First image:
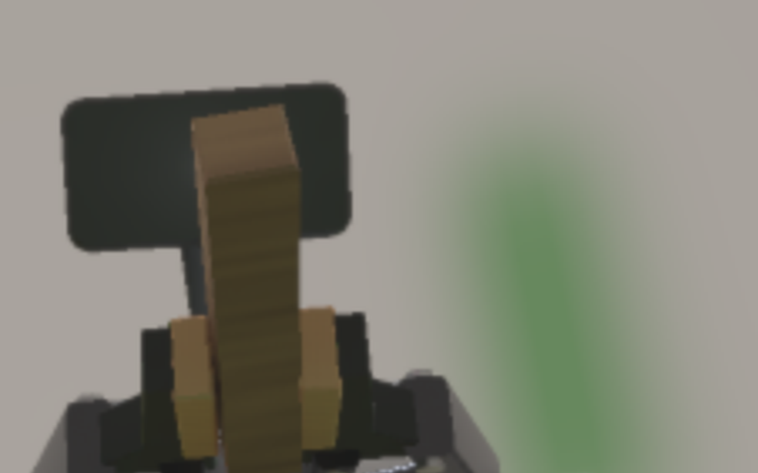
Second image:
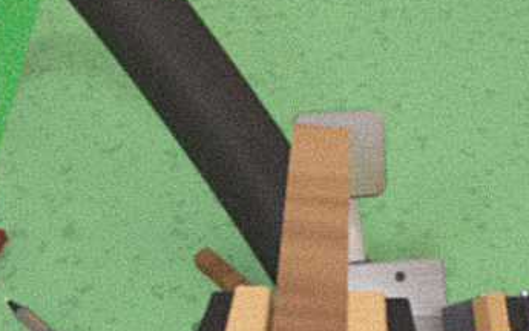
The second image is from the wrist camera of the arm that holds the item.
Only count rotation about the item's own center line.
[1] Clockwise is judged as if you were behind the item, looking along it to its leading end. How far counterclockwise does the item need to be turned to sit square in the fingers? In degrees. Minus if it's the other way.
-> +6
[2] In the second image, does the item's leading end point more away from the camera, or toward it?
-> away
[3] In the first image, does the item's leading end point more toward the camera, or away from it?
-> toward
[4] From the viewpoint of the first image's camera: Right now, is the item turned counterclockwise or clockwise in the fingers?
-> counterclockwise
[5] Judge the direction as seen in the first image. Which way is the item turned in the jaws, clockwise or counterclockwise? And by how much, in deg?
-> 6° counterclockwise
